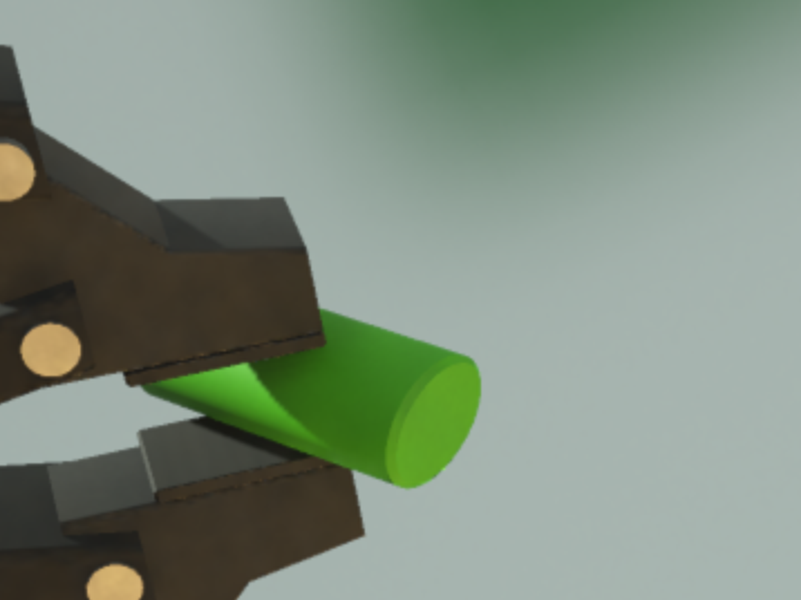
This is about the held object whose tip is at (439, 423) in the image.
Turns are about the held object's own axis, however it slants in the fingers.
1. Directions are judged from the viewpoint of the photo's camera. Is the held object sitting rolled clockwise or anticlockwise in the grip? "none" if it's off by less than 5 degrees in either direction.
Anticlockwise
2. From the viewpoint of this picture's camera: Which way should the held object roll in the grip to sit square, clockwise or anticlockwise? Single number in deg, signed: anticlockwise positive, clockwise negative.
-31.2
